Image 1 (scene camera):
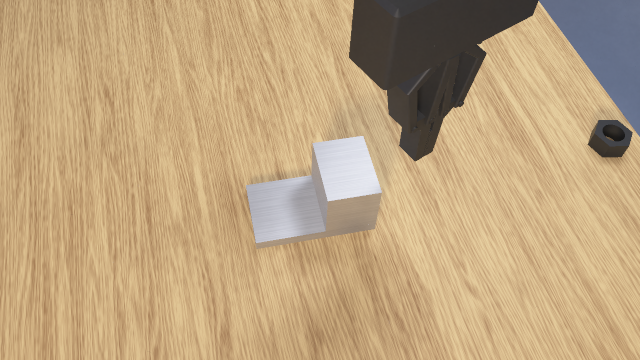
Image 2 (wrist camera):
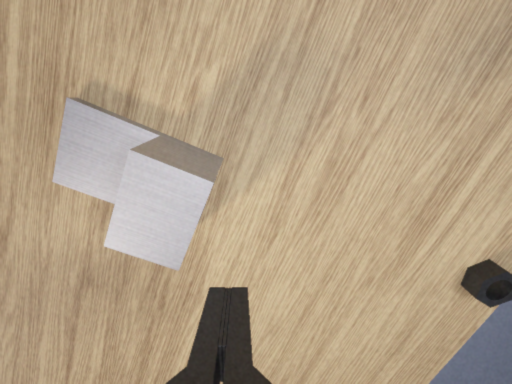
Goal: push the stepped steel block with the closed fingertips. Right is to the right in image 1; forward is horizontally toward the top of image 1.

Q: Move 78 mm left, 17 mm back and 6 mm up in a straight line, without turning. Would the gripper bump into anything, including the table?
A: No.
